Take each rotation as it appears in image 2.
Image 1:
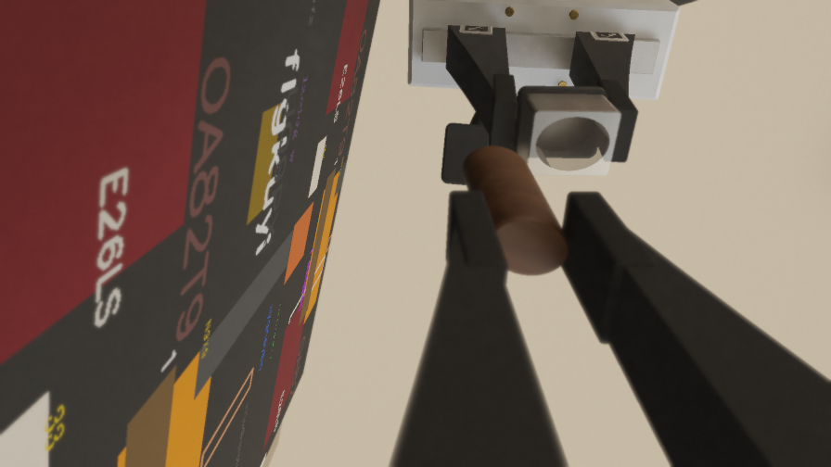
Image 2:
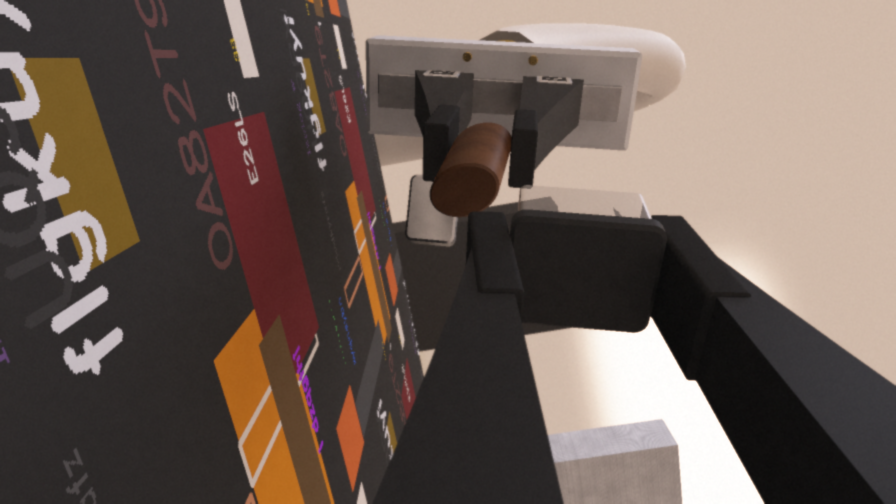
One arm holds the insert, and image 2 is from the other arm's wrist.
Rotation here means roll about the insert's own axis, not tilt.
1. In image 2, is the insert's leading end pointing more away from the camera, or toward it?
toward
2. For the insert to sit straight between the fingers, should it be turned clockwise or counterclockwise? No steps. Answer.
clockwise
